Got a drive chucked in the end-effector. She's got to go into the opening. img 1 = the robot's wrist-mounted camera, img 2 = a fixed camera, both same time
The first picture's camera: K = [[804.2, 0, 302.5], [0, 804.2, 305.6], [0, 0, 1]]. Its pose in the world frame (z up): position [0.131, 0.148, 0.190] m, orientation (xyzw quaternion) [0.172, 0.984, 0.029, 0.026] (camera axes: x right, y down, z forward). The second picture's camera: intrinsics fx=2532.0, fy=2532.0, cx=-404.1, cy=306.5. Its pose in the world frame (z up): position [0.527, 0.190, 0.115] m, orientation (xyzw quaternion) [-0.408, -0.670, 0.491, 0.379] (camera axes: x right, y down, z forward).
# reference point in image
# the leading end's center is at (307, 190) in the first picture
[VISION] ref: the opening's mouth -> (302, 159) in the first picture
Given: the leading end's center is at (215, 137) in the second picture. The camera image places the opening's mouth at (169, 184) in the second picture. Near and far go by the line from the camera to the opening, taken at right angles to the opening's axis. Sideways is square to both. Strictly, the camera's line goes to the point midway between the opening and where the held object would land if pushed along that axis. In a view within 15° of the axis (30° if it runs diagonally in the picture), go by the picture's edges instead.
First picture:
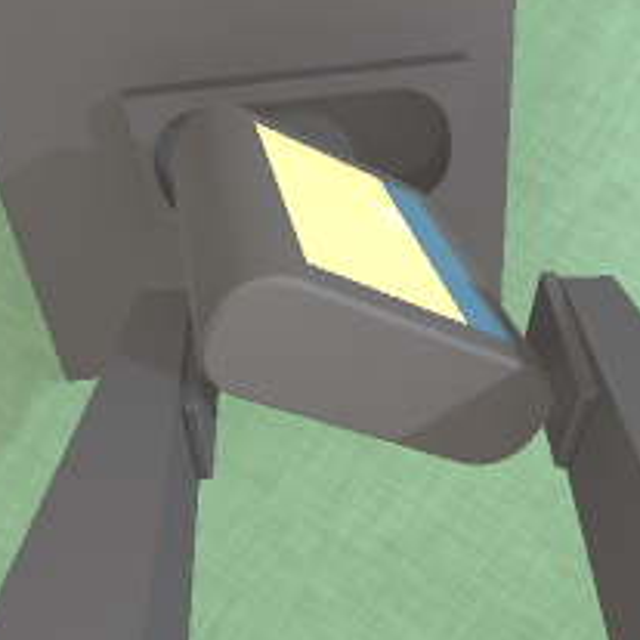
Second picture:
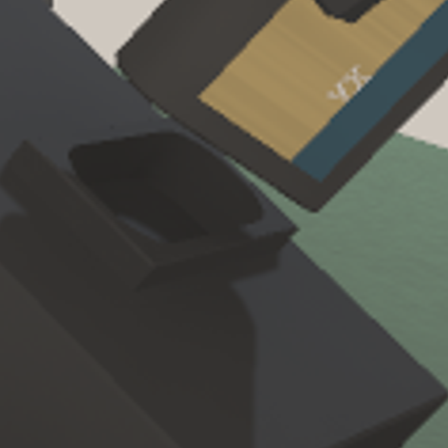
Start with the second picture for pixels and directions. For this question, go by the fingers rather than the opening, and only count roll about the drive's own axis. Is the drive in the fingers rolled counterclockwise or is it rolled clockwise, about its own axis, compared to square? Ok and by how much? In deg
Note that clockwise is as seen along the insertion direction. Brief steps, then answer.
Across its leading end, its midline runs from (122, 73) to (303, 197)
Square in the fingers, that would run from (165, 121) to (261, 152)
So it's rolled about 31° clockwise
Final answer: clockwise, 31°
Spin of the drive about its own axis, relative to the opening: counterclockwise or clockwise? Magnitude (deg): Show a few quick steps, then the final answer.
Across its leading end, its midline runs from (122, 73) to (303, 197)
Matched to the opening, that would run from (173, 129) to (254, 145)
So it's rolled about 35° clockwise
Final answer: clockwise, 35°
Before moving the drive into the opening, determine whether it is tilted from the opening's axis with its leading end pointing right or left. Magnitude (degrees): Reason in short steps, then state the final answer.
Leading end at (215, 137)
20 mm back along its center line: (307, 40)
If it were straight, that would be at (299, 39)
The difference has a component of 6.2 px right
At about 6.7 px/mm, that's 6.2 / 6.7 = 0.9 mm
Its tail end leans asin(0.9 / 20) = 3° that way, so its leading end points left
Final answer: left, 3°
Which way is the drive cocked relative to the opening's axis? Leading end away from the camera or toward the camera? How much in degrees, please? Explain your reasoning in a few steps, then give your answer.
If it were straight, the drive would be seen about 72° from end-on
It's seen about 81° from end-on
Its tail end leans 81 - 72 = 9° away from the camera, so its leading end points toward the camera
Final answer: toward, 9°
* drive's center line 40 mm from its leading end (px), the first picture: (371, 338)
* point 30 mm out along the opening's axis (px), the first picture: (305, 252)
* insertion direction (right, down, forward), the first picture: [-0.02, -0.58, 0.81]
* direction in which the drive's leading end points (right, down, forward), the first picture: [-0.19, -0.56, 0.81]
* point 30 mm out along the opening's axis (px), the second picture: (294, 39)
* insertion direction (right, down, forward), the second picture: [-0.51, 0.70, 0.49]
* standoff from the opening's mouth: 10.4 mm
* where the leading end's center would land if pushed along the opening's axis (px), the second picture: (173, 186)
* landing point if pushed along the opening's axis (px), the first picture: (306, 162)
